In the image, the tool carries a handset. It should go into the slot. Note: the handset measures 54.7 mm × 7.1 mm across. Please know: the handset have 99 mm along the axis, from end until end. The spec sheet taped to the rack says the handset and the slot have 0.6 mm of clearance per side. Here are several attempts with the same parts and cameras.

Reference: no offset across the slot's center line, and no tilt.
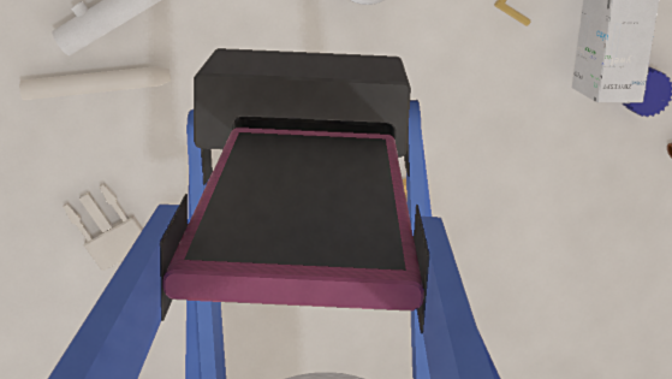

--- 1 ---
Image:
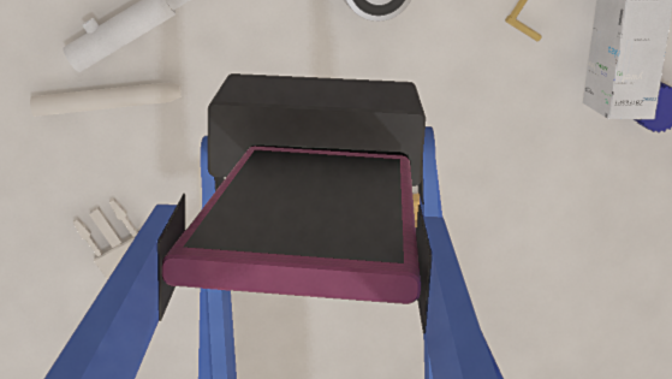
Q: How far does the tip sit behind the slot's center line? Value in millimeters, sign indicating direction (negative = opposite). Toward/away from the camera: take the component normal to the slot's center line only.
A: -2.4

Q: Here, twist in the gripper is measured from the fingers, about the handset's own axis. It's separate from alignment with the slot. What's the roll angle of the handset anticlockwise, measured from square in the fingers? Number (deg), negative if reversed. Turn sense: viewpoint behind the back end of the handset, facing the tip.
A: 0

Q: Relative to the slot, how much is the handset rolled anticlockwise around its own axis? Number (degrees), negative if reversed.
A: 0

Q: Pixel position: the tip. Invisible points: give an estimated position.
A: x=327, y=161

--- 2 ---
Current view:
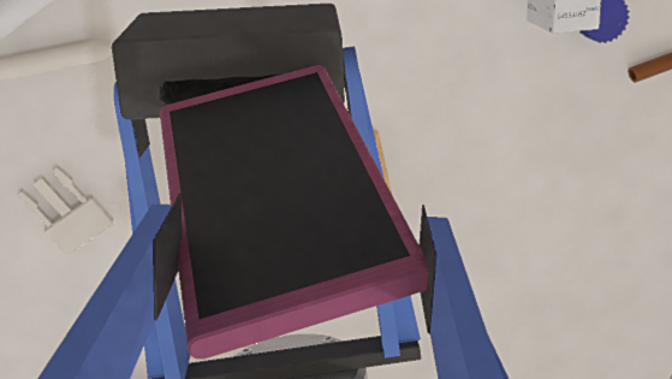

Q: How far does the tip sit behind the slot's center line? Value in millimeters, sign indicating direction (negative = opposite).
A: -0.4

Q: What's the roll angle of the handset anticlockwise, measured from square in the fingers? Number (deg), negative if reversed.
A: 11

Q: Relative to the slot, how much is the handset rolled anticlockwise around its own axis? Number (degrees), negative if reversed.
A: 8

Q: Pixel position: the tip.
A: x=244, y=93

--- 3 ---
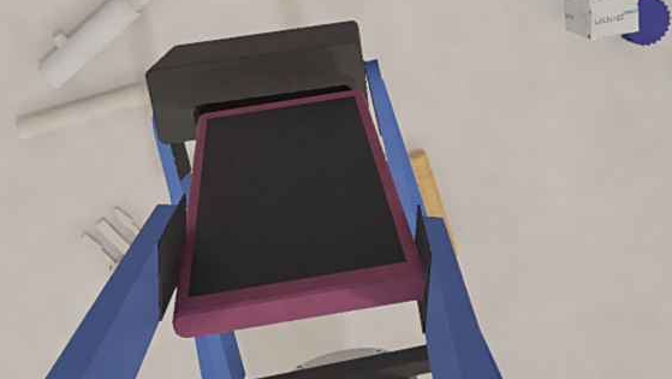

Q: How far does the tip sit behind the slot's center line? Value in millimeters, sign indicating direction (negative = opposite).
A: -3.2

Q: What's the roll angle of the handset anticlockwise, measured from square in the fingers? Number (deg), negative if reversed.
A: 9

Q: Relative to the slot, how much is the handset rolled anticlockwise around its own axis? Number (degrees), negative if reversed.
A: -1

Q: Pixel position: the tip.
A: x=282, y=110

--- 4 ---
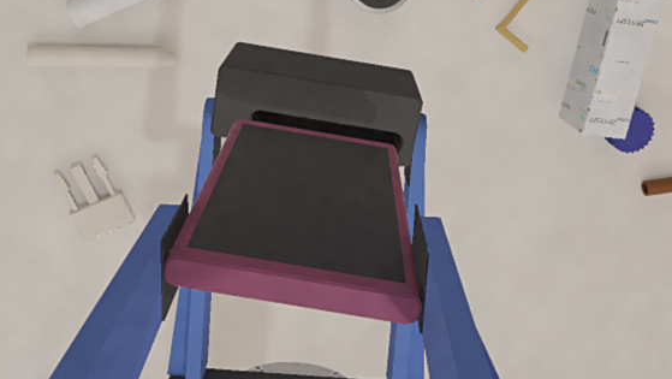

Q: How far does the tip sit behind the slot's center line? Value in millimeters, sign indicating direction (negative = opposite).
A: -4.1

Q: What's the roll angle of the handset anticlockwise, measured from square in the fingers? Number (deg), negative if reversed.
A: -7

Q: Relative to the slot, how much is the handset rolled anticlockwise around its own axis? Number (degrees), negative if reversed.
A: 0

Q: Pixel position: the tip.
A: x=314, y=141

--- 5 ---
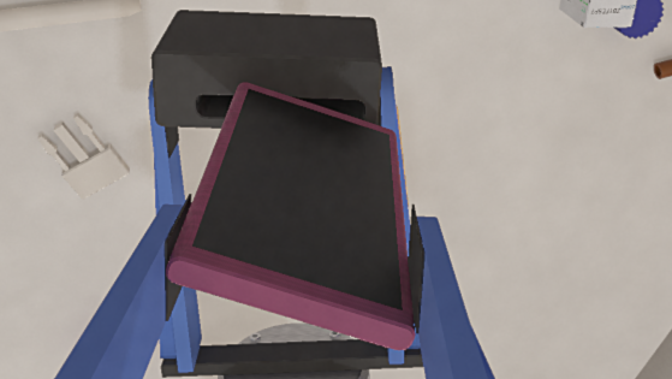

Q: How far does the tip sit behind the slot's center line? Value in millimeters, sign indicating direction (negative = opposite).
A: 0.2

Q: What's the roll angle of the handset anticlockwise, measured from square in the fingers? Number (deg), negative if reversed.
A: -17

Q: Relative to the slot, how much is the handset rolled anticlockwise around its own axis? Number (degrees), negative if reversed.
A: -17

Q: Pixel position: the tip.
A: x=316, y=114

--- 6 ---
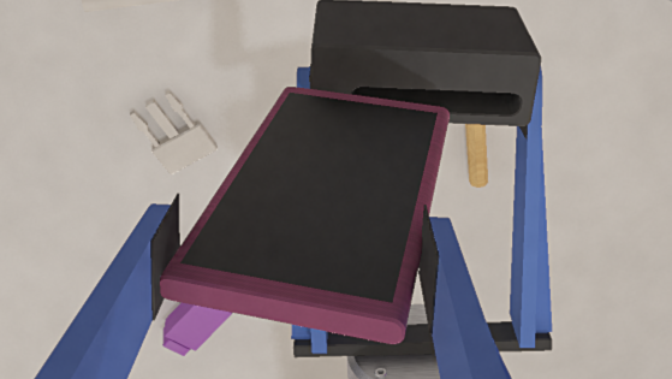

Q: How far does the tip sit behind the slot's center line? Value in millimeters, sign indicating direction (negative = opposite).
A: -4.8

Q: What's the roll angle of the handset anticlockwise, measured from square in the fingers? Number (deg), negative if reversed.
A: 0

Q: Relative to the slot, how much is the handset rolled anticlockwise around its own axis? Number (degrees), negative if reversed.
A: 0

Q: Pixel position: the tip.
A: x=364, y=105

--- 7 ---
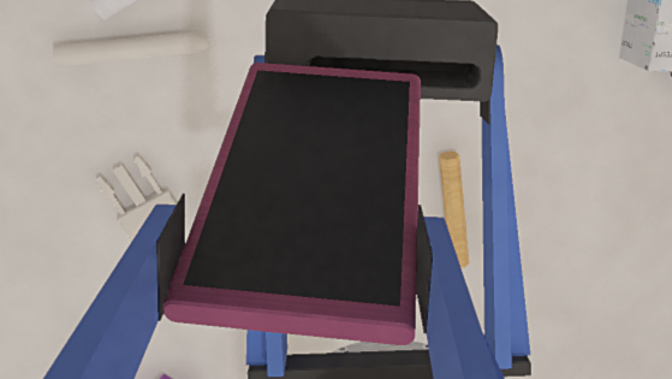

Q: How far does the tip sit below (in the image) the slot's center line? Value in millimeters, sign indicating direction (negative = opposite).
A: 0.5

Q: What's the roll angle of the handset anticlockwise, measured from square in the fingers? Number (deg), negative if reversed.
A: 1

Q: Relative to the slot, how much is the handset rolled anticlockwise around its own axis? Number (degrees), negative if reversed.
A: 0

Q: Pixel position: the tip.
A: x=334, y=76
